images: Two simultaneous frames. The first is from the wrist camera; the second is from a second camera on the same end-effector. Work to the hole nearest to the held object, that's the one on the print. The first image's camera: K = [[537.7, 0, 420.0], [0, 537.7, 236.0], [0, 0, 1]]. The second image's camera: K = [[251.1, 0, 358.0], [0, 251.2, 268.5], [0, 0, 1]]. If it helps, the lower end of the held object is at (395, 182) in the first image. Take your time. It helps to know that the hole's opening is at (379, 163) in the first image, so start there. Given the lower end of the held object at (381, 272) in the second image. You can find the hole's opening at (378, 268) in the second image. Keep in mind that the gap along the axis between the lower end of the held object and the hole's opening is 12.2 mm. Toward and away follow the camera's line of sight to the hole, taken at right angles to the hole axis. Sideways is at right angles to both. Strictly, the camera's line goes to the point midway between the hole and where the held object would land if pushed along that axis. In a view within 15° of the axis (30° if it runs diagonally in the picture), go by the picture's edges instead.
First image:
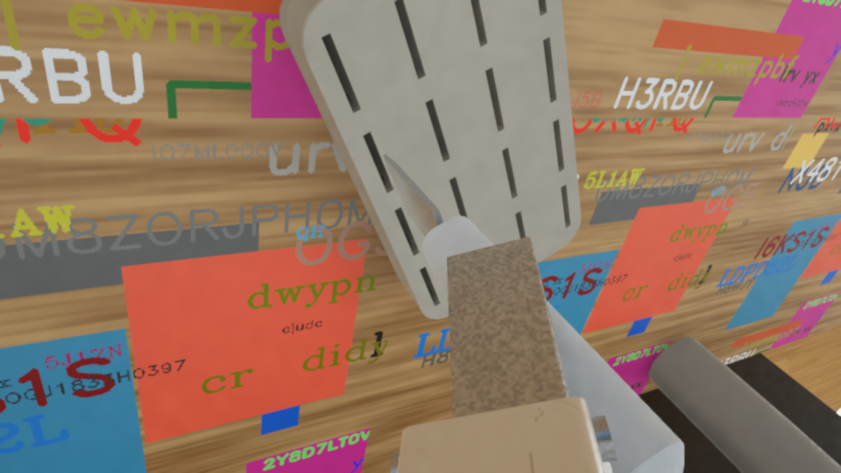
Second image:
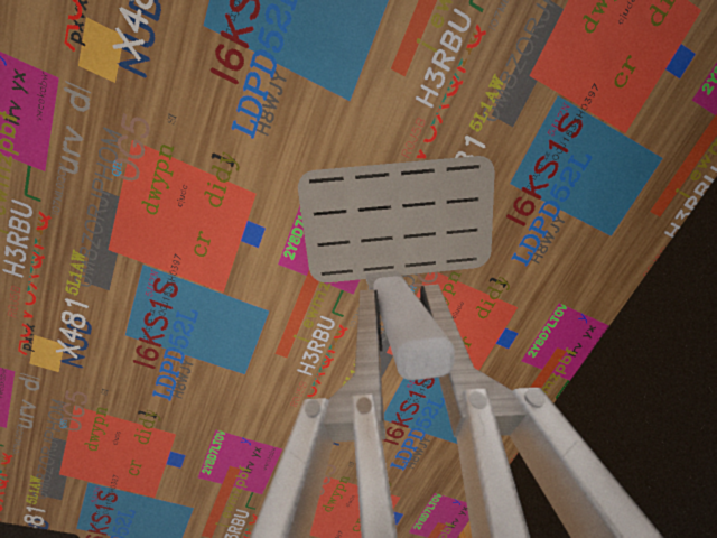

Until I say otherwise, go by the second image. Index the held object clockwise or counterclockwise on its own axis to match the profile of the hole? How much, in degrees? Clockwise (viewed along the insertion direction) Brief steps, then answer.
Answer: Across its tip, its midline runs from (366, 274) to (395, 271)
Matched to the hole, that would run from (366, 274) to (395, 271)
So it's rolled about 0°
So: 0°
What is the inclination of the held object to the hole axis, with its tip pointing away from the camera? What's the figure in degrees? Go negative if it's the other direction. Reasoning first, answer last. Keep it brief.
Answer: Tip at (381, 272)
50 mm back along its center line: (395, 300)
If it were straight, that would be at (395, 299)
The difference has a component of 0.1 px farther from the camera
At about 1.94 px/mm, that's 0.1 / 1.94 = 0.1 mm
Its rear end leans asin(0.1 / 50) = 0° that way
So: 0
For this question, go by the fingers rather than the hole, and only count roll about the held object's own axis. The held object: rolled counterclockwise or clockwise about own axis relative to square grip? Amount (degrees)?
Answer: 1° clockwise
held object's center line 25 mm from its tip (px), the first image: (435, 229)
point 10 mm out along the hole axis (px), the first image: (392, 179)
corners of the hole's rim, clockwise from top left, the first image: (362, 135), (370, 131), (394, 189), (387, 193)
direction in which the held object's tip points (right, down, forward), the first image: [-0.44, -0.55, 0.72]
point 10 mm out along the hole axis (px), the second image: (380, 272)
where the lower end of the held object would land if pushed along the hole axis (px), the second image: (378, 268)
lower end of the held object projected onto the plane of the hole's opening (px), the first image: (379, 163)
